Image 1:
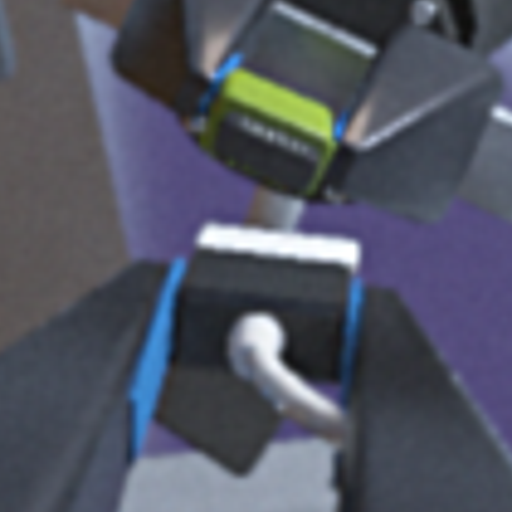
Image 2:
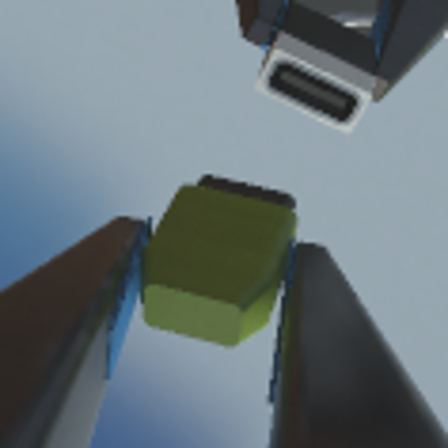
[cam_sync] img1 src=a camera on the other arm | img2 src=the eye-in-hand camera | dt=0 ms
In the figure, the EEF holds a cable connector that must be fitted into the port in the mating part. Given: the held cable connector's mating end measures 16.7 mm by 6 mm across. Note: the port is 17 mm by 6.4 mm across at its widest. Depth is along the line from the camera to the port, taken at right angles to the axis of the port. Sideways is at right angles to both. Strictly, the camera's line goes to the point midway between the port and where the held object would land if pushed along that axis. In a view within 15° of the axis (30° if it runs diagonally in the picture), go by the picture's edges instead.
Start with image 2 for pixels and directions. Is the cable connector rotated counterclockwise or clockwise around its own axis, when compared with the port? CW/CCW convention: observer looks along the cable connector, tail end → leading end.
counterclockwise

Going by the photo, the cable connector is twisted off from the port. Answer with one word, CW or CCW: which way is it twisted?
CCW

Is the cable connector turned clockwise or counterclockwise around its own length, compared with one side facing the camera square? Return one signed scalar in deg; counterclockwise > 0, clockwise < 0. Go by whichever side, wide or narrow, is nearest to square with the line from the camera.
15.5

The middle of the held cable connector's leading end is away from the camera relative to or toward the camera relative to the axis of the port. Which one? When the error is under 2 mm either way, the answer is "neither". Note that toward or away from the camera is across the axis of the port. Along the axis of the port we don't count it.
away

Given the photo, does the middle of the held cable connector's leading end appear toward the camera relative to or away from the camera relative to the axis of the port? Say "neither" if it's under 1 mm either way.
away

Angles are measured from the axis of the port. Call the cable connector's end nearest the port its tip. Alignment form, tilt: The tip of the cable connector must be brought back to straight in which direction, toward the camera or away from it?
The tip must be brought back 2.2° away from the camera.

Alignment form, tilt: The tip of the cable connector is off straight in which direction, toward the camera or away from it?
The tip is off straight by 2.2° toward the camera.
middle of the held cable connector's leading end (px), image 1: (266, 158)
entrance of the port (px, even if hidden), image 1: (277, 271)
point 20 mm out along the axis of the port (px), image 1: (290, 227)
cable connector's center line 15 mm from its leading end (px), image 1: (267, 129)
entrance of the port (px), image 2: (313, 92)
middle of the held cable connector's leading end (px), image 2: (246, 197)
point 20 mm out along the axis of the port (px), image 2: (301, 149)
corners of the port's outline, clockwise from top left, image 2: (279, 59), (360, 98), (345, 124), (265, 85)
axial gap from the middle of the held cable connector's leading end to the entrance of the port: 2.82 cm
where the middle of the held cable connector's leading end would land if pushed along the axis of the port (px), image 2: (270, 111)
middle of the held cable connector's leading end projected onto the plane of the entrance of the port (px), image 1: (243, 209)

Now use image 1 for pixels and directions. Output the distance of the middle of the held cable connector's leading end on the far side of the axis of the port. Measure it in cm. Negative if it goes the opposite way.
-0.63

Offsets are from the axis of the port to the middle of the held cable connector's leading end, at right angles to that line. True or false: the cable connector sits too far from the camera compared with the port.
False
